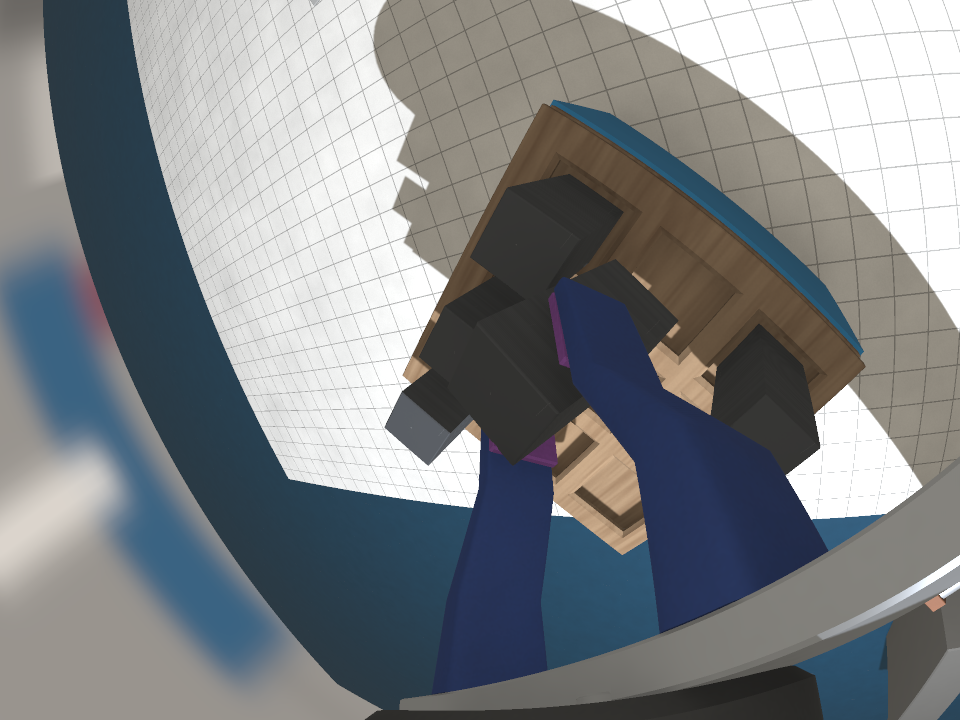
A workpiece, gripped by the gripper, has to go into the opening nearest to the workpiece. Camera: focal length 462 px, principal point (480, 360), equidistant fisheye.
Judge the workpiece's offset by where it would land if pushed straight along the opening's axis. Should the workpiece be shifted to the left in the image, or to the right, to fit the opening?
It should be shifted to the right.

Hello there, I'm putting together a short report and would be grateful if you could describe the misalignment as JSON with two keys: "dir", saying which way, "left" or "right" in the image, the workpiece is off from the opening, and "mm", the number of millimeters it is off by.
{"dir": "left", "mm": 10}

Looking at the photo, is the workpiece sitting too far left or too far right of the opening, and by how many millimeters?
Too far left, 10 mm

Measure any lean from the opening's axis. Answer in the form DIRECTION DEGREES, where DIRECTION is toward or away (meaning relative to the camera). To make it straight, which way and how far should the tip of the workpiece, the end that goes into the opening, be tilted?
away 8.6

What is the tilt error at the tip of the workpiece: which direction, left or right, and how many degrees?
Right, 15.2°

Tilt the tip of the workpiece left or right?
Left
